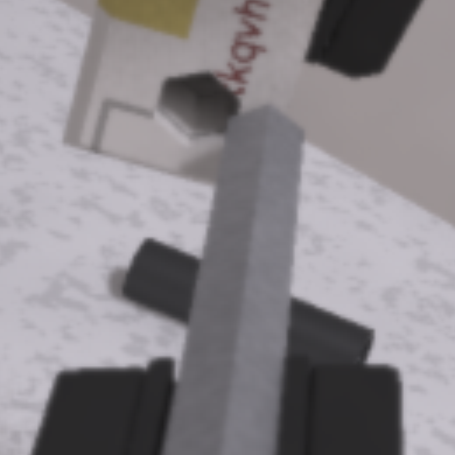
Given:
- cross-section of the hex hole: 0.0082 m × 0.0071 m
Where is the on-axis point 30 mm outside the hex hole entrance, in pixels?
(147, 308)
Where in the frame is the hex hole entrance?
(197, 109)
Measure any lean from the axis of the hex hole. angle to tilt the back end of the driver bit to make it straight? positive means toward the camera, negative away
-13°
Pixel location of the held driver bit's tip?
(263, 143)
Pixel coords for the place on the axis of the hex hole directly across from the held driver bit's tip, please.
(193, 127)
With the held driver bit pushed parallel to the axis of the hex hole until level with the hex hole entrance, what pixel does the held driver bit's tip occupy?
(267, 125)
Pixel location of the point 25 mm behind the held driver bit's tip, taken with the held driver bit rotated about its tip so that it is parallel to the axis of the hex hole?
(230, 311)
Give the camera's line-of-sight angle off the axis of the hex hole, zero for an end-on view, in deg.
31
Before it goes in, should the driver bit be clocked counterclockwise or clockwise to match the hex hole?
clockwise
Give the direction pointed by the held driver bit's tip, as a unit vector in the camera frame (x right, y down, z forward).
[-0.02, -0.40, 0.92]
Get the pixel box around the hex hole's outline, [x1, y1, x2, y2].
[154, 71, 241, 146]
